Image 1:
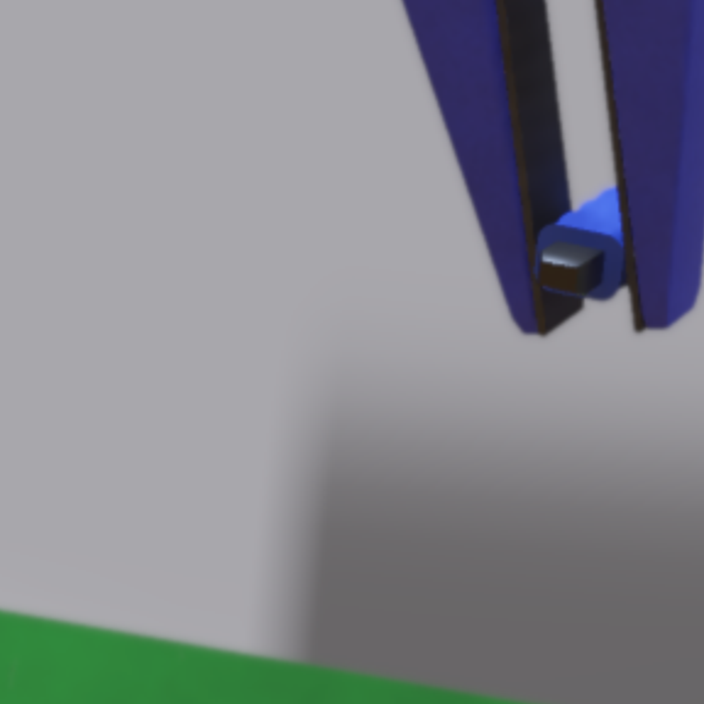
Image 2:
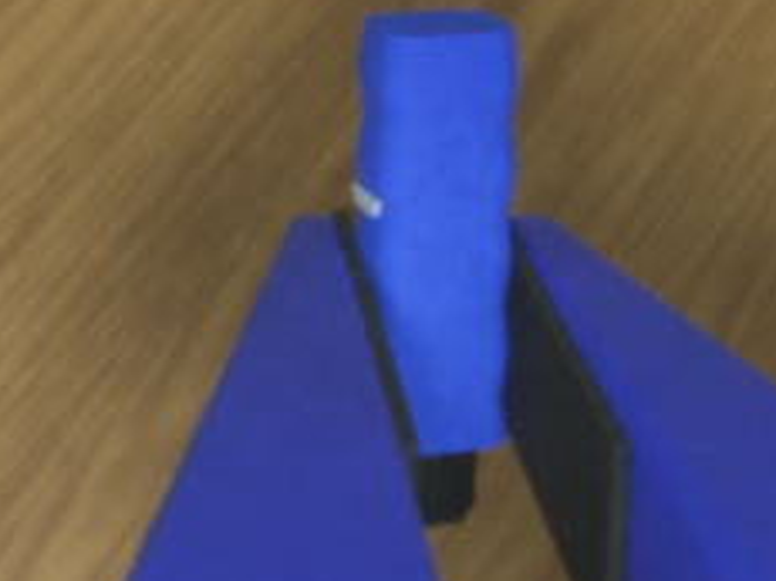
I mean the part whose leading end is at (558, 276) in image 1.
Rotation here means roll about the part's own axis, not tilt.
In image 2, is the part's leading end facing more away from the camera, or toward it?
away
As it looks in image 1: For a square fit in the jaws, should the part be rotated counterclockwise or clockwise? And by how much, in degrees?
counterclockwise, 14°
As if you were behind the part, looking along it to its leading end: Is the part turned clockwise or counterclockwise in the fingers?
counterclockwise
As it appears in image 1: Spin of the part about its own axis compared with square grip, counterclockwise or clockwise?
clockwise
